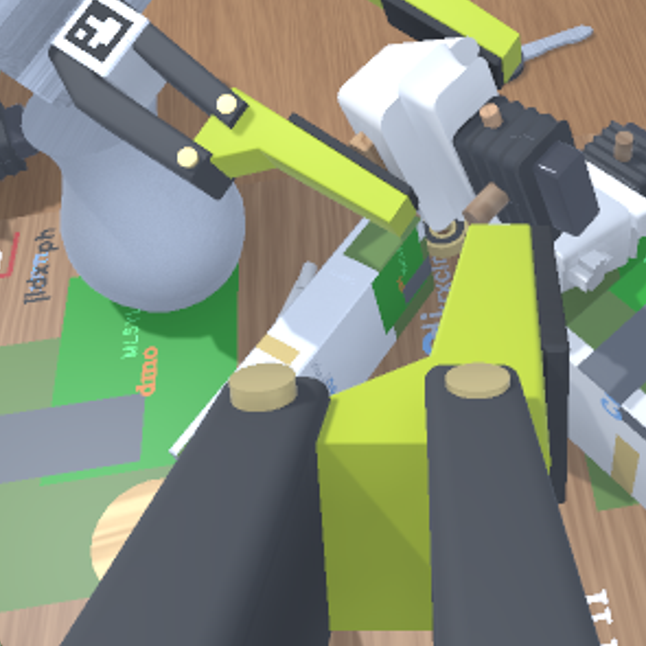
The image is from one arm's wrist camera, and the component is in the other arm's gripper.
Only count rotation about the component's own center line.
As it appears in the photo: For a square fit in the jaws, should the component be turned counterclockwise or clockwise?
Counterclockwise
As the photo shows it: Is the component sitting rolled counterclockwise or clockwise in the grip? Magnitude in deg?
14 deg clockwise
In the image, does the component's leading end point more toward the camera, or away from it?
Toward
